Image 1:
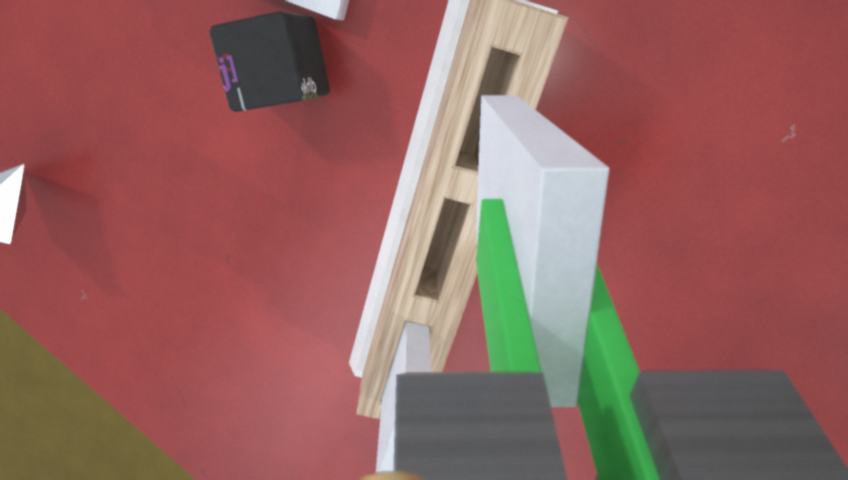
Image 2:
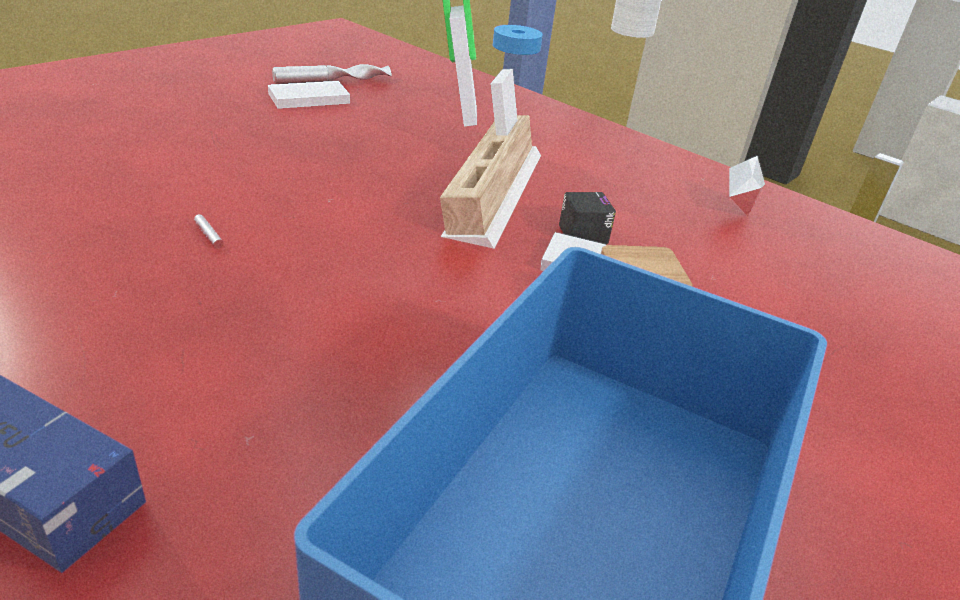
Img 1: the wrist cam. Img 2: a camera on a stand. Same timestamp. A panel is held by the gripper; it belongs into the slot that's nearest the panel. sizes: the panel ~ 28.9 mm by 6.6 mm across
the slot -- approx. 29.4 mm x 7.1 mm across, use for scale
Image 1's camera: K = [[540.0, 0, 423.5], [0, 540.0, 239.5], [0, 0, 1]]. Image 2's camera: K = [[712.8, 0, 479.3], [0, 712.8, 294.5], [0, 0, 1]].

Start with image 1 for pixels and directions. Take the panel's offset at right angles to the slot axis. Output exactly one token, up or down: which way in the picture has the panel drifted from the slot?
down

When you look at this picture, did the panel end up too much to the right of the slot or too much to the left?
left

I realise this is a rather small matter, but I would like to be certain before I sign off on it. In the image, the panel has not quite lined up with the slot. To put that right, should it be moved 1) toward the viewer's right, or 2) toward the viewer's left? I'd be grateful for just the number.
1

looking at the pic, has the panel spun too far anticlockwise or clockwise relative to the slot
anticlockwise

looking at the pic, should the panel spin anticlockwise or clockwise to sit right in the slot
clockwise

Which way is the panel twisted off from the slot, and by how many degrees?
Counterclockwise, 15.8°
